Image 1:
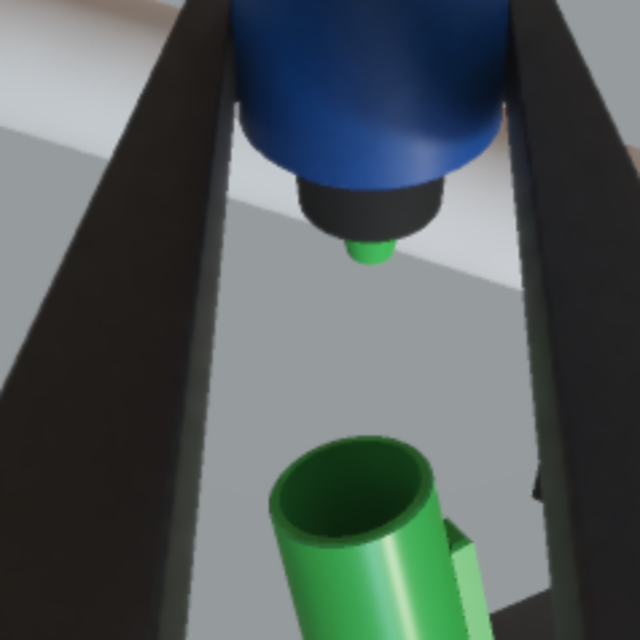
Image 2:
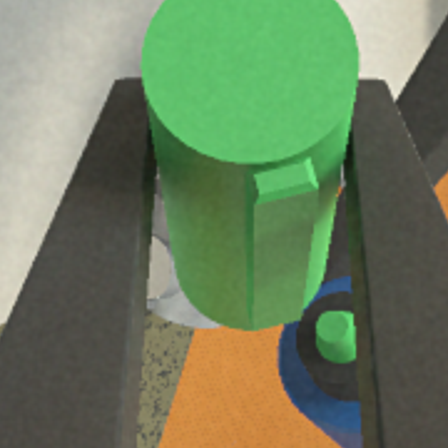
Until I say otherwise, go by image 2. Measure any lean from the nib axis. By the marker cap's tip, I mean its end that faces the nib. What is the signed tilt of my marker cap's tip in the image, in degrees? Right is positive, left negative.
-14°

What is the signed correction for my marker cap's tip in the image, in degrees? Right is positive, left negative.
14°

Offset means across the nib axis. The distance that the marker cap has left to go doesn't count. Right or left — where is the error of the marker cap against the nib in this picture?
Left

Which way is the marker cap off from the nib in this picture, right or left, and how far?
Left, 2.4 mm
